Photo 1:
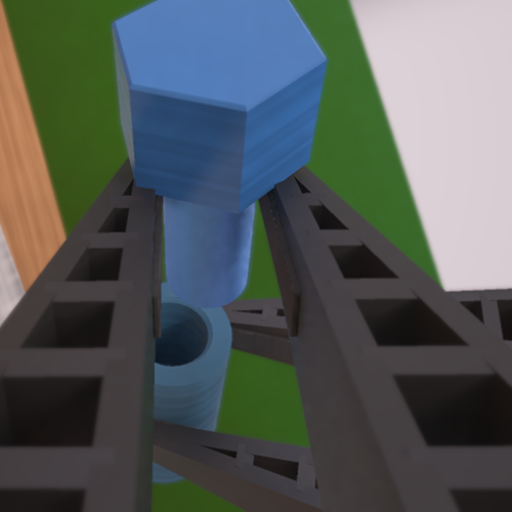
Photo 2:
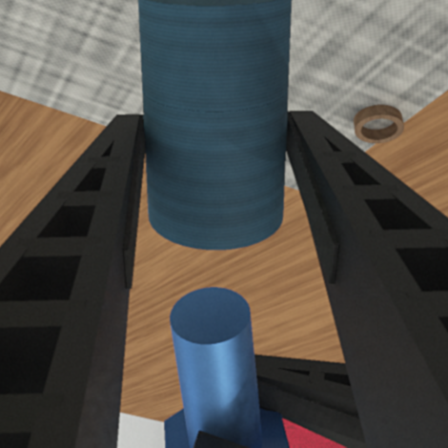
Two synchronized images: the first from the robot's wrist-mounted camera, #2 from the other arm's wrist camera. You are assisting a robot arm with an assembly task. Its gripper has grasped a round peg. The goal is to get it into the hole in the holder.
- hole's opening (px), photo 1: (171, 330)
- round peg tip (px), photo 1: (206, 272)
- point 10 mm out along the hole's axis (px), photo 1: (173, 300)
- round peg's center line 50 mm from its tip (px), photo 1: (214, 61)
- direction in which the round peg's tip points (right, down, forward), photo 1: [0.03, 0.72, 0.69]
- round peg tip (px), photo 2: (209, 314)
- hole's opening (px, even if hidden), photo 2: (215, 212)
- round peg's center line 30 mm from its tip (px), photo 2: (223, 426)
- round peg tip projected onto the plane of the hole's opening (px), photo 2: (209, 228)
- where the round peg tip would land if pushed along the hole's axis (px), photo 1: (198, 331)
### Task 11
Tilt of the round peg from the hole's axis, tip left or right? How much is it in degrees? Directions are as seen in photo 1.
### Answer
right, 3 deg
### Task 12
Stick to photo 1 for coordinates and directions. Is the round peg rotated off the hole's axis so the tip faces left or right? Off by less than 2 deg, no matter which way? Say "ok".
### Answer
right
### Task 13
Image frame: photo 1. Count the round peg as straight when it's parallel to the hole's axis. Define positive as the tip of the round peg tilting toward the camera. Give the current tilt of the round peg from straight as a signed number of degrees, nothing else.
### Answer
-5
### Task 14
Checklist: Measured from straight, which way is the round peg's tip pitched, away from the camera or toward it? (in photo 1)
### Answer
The tip is pitched 5° away from the camera.
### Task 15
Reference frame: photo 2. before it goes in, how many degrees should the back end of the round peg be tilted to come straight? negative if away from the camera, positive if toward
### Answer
+3°
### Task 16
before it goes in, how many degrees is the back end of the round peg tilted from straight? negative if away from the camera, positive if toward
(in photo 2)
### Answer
-3°
